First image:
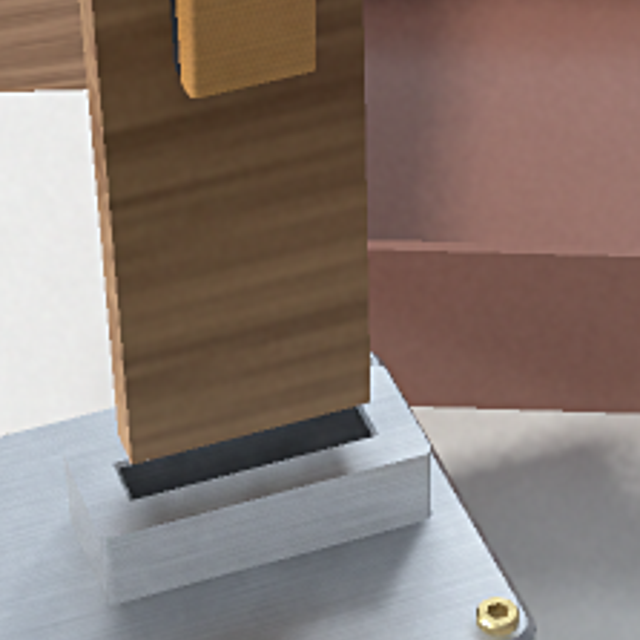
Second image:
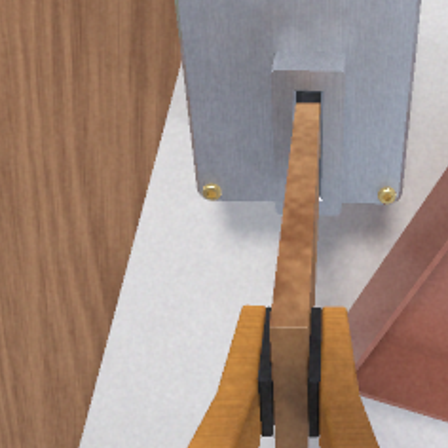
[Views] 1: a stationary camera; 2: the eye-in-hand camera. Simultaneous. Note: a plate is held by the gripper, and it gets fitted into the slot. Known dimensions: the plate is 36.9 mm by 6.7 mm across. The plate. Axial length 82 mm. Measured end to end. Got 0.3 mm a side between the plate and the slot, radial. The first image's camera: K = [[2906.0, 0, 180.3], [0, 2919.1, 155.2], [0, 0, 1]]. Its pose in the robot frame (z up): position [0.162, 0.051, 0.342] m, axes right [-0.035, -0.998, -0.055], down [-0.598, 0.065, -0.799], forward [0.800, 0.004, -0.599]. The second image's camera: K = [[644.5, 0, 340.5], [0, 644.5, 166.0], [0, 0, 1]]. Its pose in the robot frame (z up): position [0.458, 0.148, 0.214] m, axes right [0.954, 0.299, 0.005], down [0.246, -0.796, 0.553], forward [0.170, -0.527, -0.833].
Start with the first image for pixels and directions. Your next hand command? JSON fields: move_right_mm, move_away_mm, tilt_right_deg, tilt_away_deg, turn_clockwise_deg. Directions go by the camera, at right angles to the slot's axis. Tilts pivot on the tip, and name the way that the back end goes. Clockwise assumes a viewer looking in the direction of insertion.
{"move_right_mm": -0.1, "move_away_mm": -0.1, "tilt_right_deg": 0, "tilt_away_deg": 0, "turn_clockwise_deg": 0}
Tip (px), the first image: [244, 419]
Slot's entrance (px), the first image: [246, 449]
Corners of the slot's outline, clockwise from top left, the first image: [118, 465], [356, 402], [373, 433], [132, 497]
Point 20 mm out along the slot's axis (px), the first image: [240, 346]
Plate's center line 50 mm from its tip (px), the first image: [230, 146]
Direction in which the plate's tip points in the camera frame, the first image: [0.05, 0.80, 0.60]
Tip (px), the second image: [308, 158]
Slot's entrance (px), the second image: [308, 148]
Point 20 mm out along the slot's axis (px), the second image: [305, 186]
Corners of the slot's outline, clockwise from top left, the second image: [295, 92], [321, 93], [319, 198], [297, 197]
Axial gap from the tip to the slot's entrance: 5.7 mm
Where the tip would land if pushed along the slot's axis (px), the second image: [308, 148]
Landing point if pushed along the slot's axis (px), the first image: [246, 448]
